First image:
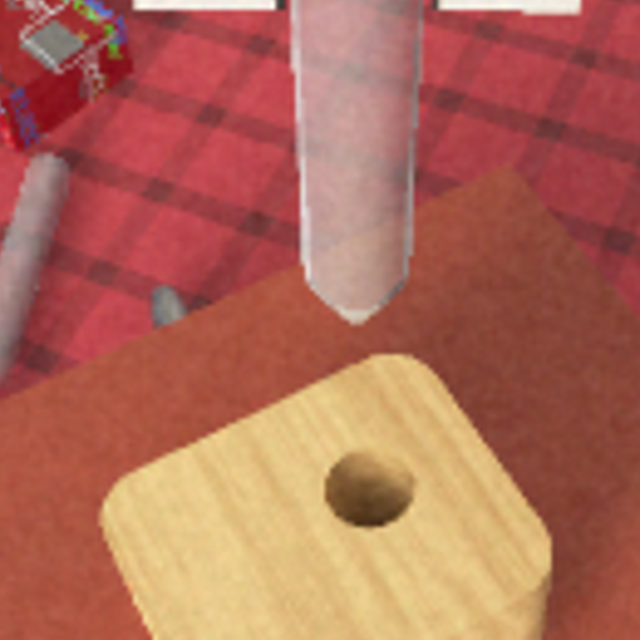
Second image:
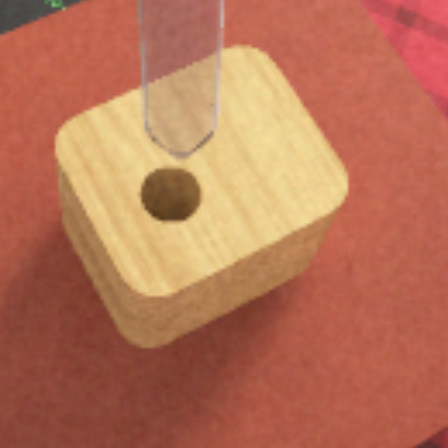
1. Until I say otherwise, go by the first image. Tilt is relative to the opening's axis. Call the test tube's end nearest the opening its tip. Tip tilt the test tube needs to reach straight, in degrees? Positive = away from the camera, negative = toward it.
-5.2°

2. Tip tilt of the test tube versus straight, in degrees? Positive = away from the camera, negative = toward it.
+5.2°

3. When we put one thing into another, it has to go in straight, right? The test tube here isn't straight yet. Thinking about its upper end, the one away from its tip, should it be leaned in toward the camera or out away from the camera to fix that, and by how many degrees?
Out away from the camera, 5.2 degrees.

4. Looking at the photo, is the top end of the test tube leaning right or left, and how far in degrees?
Right, 3.2°

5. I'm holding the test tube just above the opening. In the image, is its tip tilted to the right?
No

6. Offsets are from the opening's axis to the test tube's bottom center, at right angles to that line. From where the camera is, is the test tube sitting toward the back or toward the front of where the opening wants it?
back
